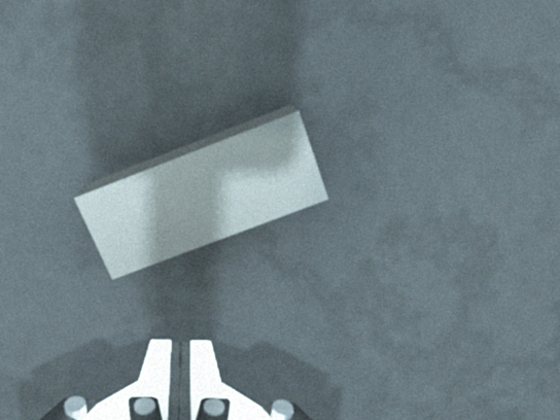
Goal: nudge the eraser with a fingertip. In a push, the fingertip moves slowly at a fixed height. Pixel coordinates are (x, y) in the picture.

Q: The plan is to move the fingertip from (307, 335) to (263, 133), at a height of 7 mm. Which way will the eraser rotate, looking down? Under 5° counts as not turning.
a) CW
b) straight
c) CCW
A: c
